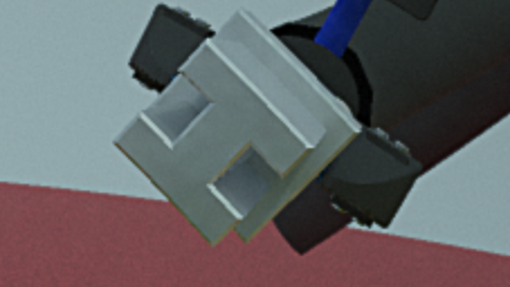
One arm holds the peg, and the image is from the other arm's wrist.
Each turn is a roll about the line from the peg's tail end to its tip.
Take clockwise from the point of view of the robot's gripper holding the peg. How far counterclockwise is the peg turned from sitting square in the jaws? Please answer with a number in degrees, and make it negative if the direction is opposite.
15
